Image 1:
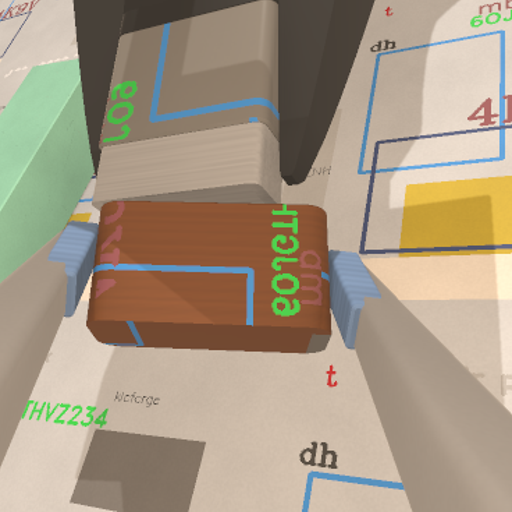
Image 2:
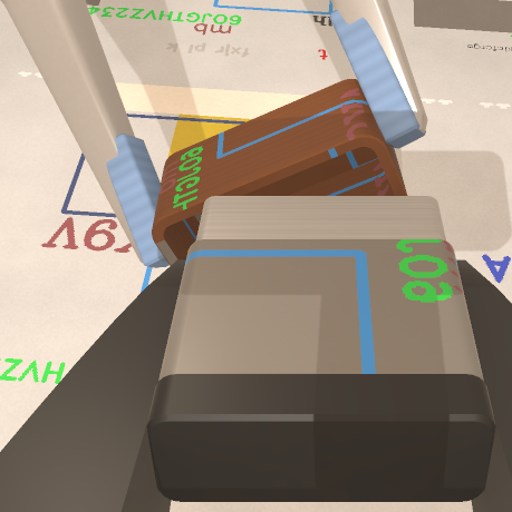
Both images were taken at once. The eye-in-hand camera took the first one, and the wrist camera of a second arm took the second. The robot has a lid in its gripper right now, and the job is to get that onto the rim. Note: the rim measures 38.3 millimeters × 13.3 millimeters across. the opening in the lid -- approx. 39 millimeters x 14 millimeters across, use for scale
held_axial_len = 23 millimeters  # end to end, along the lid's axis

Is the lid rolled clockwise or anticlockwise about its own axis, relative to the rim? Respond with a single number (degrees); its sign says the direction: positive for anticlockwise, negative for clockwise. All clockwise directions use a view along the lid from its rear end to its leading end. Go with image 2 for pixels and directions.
-23

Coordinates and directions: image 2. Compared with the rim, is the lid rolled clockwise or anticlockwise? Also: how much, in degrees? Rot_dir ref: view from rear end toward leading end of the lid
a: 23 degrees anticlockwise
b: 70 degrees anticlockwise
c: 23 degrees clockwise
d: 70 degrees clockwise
c

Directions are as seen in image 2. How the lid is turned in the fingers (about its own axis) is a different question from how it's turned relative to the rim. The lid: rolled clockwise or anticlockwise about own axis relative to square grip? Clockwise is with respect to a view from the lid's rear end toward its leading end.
Anticlockwise

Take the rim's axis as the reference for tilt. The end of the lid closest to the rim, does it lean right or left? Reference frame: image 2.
It leans right.

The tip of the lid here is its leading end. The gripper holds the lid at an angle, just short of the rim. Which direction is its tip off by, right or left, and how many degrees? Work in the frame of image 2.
Right, 3 degrees

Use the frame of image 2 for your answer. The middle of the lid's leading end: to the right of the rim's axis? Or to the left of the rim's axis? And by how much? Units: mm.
Left, 7 mm

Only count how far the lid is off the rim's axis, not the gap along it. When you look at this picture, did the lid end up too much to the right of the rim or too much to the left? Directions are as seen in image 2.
left

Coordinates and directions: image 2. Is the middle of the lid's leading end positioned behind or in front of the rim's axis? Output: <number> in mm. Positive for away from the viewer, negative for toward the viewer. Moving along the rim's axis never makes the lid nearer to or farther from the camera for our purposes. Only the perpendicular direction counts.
1

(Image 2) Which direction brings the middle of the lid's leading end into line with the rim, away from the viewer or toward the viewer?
Toward

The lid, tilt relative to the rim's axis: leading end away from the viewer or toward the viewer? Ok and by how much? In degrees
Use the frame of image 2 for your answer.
0 degrees
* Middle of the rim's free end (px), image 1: (183, 206)
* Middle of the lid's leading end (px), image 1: (213, 221)
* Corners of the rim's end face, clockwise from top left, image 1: (87, 202), (258, 182), (283, 211), (121, 227)
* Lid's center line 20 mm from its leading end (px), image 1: (209, 321)
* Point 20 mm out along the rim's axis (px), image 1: (171, 302)
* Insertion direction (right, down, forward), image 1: [0.11, -0.89, 0.44]
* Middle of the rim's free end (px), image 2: (321, 230)
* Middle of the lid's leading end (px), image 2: (279, 219)
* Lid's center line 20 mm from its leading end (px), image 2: (277, 163)
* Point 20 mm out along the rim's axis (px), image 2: (321, 171)
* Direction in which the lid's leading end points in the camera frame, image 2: [0.06, 0.58, -0.81]
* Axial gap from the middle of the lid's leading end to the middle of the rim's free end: 4 mm
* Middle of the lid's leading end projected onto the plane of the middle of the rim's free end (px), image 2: (278, 232)
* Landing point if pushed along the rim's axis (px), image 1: (215, 204)
